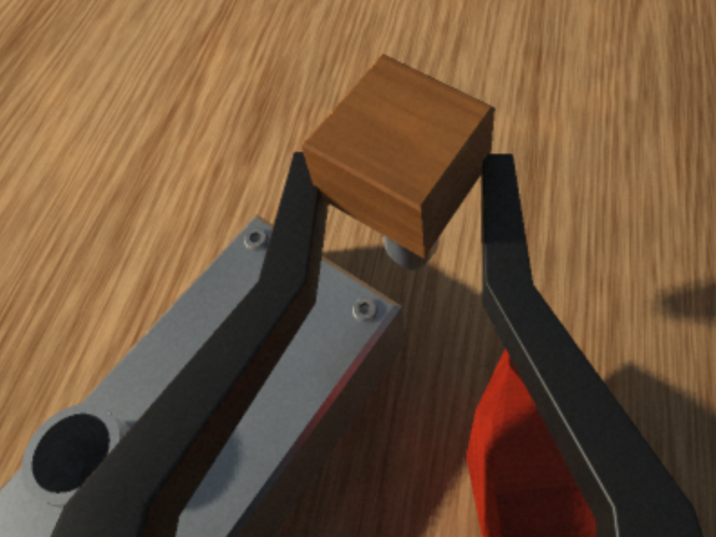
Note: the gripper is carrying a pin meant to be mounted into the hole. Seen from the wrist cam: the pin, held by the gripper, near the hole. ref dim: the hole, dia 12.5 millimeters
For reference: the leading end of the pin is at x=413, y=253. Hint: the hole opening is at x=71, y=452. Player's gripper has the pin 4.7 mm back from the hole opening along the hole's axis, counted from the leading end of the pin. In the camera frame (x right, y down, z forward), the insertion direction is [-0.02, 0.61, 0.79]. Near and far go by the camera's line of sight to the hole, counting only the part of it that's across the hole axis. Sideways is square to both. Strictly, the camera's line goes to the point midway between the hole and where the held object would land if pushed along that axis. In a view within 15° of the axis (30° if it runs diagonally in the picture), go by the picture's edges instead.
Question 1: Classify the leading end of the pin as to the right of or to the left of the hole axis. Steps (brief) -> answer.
Leading end at x=413, y=253, hole at x=71, y=452
Gap along the axis ≈ 4.7 mm
Pushed straight in, it lands at x=413, y=264
Its miss has a component of 387.5 px to the right
Scale that way ≈ 5.84 px/mm
Offset = 387.5 / 5.84 = 66.4 mm
Answer: Right
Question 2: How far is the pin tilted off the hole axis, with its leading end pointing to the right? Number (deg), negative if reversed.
1
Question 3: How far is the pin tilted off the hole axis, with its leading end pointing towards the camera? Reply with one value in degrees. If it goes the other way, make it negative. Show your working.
Leading end at x=413, y=253
30 mm back along its center line: x=405, y=175
If it were straight, that would be at x=406, y=170
The difference has a component of 3.4 px nearer to the camera
At about 5.46 px/mm, that's 3.4 / 5.46 = 0.6 mm
Its tail end leans asin(0.6 / 30) = 1° that way, so its leading end points further from the camera
Answer: -1
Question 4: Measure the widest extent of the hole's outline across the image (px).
90 px
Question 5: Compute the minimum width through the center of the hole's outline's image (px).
65 px
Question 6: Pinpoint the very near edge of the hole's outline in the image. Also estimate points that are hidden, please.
x=84, y=484
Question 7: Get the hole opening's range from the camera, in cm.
14.7 cm
